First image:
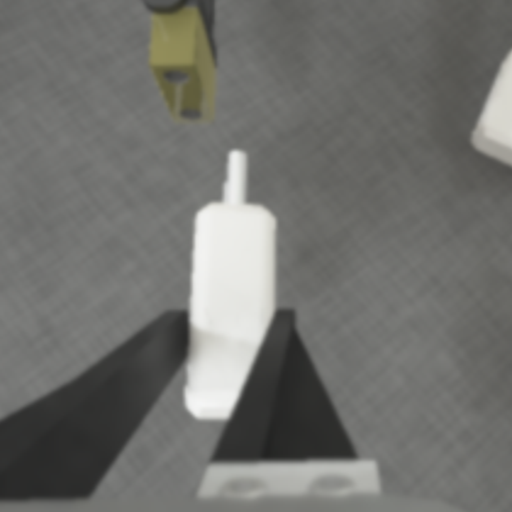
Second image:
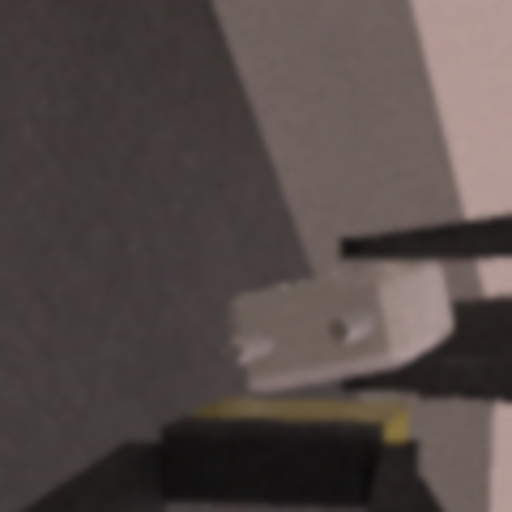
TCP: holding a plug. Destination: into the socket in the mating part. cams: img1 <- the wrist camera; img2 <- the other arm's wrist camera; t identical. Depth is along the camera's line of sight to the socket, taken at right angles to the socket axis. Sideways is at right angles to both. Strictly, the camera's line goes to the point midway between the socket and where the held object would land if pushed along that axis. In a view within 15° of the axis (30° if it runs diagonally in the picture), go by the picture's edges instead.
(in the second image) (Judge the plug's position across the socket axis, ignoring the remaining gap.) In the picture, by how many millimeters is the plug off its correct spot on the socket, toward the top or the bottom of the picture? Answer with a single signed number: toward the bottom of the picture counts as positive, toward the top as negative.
-15 mm
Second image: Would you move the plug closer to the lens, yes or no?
Yes
